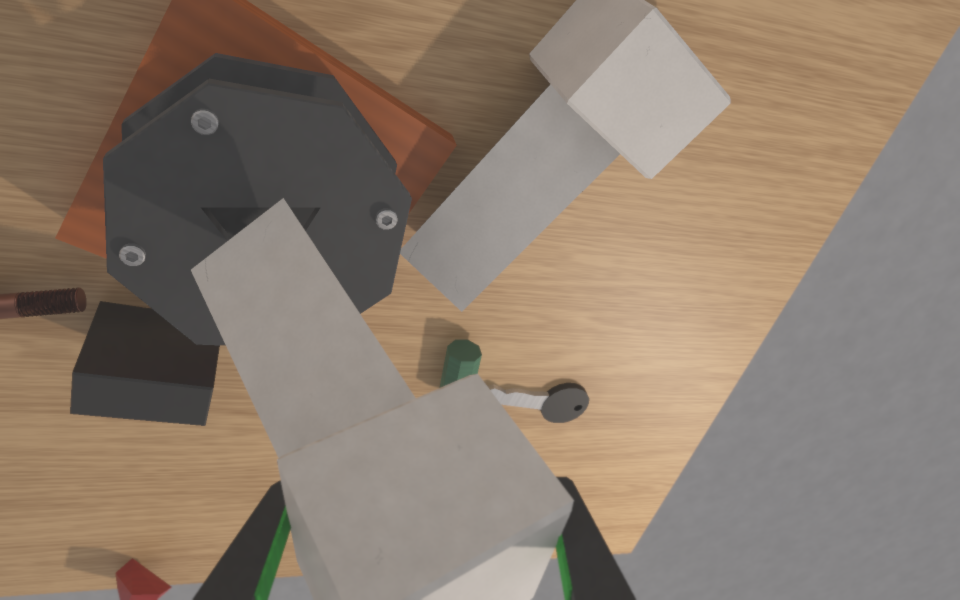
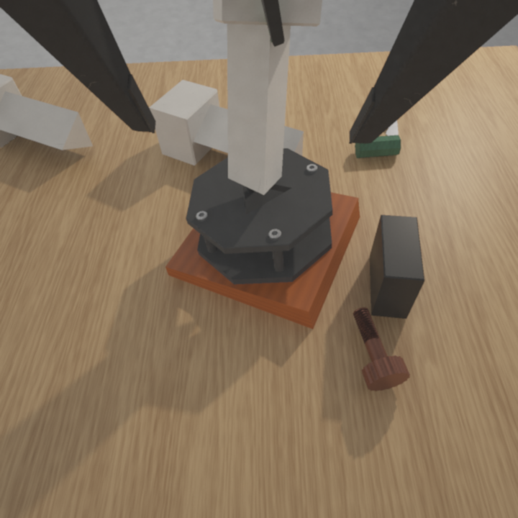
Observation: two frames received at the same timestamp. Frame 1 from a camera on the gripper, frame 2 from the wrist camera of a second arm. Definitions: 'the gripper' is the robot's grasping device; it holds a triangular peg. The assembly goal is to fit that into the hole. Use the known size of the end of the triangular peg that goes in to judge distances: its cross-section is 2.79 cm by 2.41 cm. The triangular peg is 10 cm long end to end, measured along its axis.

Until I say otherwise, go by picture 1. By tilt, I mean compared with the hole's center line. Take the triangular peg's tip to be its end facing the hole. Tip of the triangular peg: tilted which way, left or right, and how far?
20° to the left

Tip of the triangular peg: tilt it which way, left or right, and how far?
20° to the right

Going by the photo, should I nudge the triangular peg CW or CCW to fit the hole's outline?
Nudge it 36° CW.

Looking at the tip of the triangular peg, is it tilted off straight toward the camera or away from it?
Toward

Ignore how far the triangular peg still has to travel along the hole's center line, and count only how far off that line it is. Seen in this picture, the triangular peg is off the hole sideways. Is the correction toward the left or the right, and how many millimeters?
Toward the right, 1.5 mm
